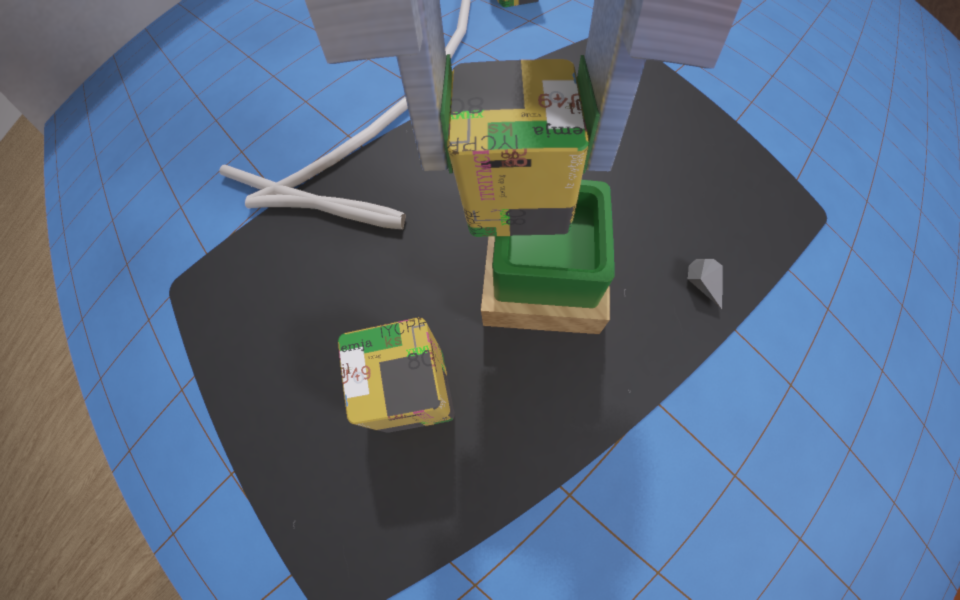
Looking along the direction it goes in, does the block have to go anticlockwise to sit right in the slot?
No

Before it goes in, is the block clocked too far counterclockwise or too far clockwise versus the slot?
counterclockwise

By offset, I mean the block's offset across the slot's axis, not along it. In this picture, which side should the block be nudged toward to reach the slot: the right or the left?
It should be nudged toward the right.

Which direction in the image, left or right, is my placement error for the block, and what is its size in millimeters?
Left, 13.6 mm

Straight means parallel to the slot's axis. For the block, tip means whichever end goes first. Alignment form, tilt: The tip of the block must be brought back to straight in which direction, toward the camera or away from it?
The tip must be brought back 3.7° toward the camera.

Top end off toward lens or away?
toward

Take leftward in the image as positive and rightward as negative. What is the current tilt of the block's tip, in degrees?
-1.9°
